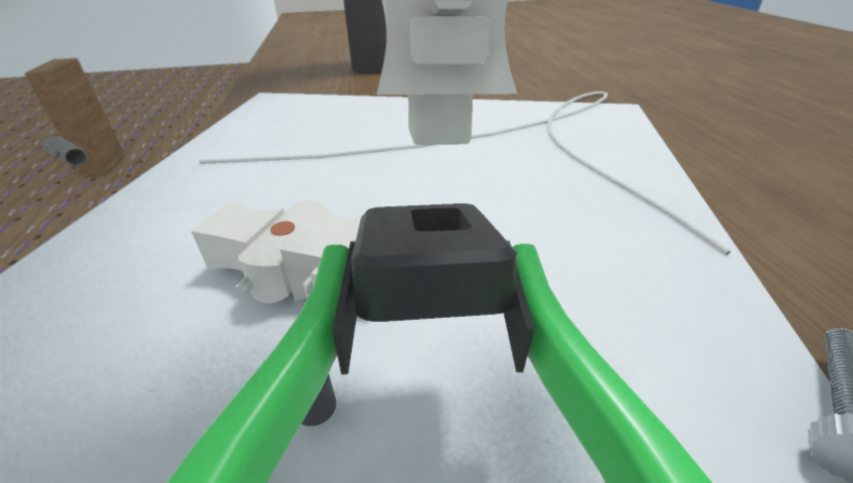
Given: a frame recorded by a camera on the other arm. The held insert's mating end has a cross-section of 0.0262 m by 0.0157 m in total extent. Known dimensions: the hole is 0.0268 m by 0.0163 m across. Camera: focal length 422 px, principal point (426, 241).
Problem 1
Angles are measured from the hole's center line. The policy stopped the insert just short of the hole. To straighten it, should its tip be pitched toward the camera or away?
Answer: Its tip should be pitched toward the camera.
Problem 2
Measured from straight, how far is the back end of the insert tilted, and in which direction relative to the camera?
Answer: 4°, toward the camera
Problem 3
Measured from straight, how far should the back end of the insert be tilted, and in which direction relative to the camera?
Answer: 4°, away from the camera
